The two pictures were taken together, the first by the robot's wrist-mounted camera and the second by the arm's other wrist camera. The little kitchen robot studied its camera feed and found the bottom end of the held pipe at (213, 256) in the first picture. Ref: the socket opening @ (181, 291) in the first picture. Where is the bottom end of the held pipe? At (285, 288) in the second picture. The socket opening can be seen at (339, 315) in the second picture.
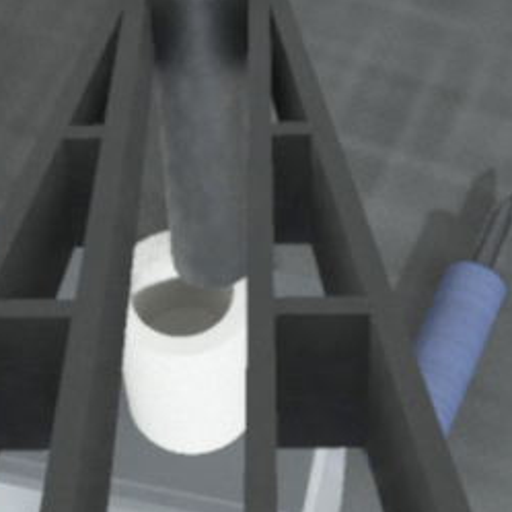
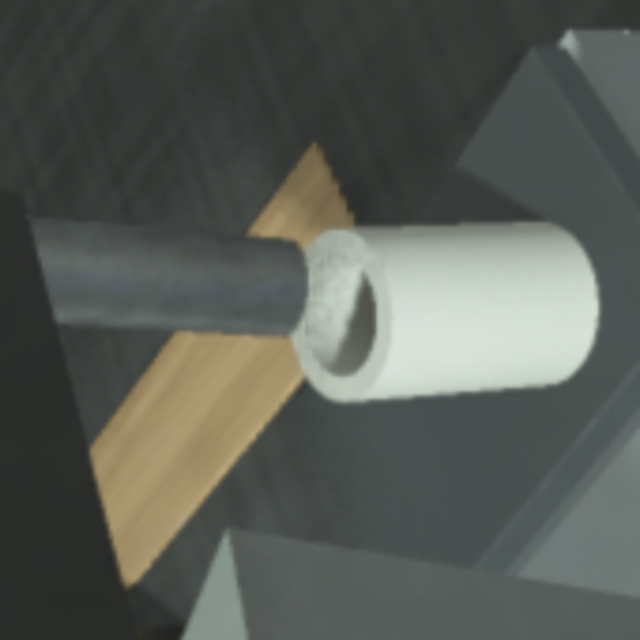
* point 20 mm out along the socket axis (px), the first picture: (170, 188)
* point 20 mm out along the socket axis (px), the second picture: (154, 326)
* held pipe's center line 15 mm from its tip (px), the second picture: (131, 277)
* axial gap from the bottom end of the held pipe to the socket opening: 7.7 mm
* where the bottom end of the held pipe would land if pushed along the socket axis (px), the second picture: (354, 284)
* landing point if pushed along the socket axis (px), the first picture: (216, 293)

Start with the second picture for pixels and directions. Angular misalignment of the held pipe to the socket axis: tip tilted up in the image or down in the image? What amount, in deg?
down, 6°

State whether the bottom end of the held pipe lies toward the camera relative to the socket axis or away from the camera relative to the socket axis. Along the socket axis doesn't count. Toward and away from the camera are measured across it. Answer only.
toward

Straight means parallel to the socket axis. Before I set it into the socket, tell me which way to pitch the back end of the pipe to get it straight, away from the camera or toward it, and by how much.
Toward the camera by 8°

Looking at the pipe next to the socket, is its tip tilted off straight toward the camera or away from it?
Its tip is tilted off toward the camera.
